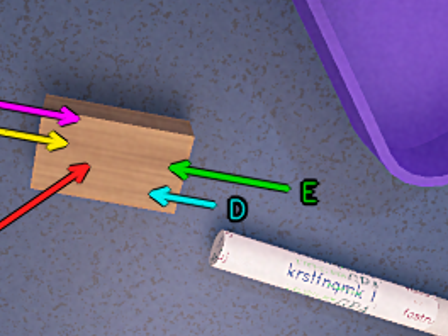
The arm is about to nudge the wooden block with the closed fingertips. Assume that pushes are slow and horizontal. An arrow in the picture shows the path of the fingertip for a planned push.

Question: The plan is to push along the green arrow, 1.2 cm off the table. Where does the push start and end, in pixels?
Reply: From (287, 188) to (172, 167)

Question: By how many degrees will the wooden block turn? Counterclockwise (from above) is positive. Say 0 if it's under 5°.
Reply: 0
